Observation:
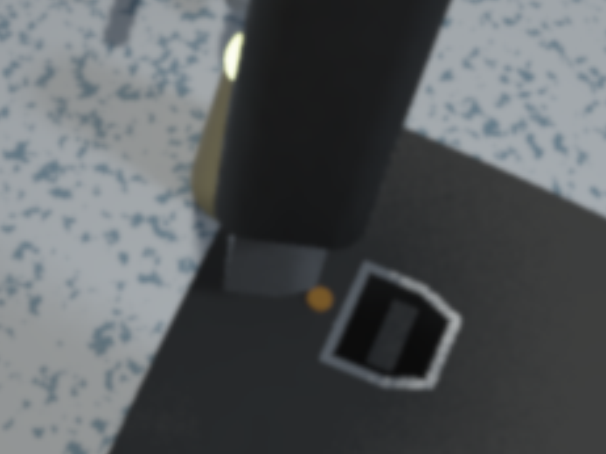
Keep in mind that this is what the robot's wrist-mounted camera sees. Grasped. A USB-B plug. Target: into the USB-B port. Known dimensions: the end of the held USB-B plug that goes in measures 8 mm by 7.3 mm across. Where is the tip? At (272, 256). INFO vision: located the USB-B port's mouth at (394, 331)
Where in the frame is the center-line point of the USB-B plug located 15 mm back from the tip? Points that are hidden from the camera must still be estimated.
(301, 146)

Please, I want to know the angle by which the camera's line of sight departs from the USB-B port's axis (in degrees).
26.6

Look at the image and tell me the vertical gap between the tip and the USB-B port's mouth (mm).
4

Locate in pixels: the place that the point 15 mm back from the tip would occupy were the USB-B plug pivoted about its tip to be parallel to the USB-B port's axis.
(296, 162)

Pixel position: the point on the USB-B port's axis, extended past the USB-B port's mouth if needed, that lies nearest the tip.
(403, 313)

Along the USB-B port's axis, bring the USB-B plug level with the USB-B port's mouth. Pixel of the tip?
(267, 275)

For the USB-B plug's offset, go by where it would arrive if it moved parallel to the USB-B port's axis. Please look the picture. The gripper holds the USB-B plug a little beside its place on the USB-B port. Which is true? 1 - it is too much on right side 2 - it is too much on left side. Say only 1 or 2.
2

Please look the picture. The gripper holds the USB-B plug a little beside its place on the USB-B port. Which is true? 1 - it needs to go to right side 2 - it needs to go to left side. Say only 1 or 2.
1

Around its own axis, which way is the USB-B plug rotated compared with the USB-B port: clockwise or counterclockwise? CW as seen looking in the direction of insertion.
counterclockwise

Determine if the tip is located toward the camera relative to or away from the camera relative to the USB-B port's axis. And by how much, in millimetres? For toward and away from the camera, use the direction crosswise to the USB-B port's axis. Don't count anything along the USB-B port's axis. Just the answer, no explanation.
1 mm away

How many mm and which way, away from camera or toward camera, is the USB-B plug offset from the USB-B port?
1 mm away from the camera.

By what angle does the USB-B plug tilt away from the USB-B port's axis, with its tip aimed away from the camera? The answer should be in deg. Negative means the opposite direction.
-5.8

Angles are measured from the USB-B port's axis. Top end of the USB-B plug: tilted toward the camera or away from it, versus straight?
Away

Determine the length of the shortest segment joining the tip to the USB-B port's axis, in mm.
12
